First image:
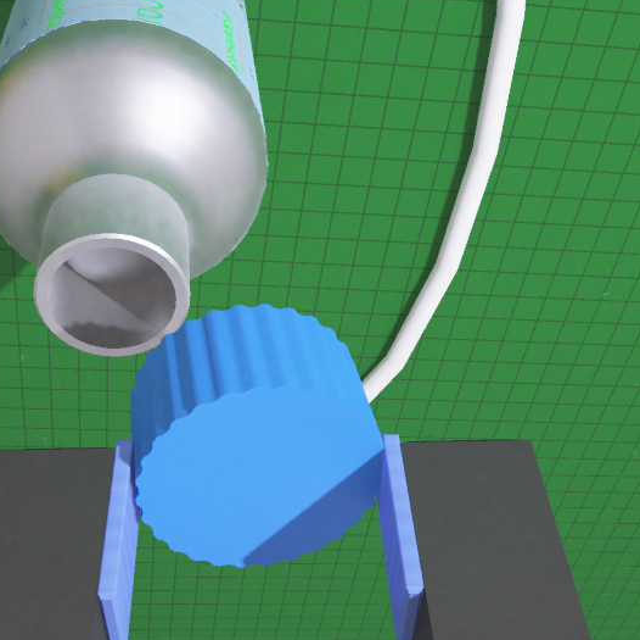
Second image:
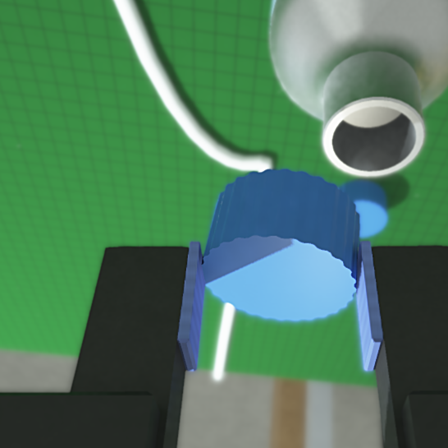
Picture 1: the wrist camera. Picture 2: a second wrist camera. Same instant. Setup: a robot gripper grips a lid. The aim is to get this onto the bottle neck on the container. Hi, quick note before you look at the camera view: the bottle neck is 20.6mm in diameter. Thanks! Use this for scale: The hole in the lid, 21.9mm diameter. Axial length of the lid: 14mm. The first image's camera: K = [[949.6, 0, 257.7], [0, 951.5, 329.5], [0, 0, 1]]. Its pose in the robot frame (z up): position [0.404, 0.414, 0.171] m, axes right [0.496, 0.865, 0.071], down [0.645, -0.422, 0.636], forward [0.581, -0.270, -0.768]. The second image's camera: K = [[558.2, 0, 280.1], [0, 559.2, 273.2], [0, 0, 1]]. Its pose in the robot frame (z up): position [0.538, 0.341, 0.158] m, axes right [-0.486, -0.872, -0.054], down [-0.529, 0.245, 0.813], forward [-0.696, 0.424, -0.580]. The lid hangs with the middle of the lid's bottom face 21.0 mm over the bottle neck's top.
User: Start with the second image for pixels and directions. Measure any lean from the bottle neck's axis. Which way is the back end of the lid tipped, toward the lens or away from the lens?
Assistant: Away from the lens

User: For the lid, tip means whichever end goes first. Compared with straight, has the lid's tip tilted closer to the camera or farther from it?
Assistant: Closer to the camera.

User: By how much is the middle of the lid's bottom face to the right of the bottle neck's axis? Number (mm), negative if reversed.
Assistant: -16.4

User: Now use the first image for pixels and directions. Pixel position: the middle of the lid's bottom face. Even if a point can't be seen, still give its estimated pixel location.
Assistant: x=244, y=397

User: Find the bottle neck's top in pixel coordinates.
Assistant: x=112, y=300

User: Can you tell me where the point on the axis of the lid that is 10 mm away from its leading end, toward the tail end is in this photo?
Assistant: x=257, y=458

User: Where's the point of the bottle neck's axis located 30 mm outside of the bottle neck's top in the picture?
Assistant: x=99, y=470

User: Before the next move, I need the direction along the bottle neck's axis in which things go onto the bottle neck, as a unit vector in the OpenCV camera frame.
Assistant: [-0.07, -0.64, 0.77]

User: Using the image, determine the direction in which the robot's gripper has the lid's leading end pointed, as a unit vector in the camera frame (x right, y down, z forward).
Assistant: [-0.15, -0.59, 0.79]

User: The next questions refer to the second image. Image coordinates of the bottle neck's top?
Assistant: x=373, y=141

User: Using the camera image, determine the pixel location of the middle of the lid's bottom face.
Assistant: x=287, y=219

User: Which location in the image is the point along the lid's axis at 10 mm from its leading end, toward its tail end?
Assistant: x=280, y=264

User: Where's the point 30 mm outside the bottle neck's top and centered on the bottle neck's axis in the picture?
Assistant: x=381, y=259

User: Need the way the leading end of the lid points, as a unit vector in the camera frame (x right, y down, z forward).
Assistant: [0.13, -0.83, 0.54]

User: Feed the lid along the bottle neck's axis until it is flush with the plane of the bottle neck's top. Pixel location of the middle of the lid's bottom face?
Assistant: x=292, y=141

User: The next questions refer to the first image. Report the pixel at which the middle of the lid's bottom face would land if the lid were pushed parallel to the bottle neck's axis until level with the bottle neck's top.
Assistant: x=235, y=288

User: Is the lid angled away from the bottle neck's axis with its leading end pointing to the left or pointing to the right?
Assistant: left

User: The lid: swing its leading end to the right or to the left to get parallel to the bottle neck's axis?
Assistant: right
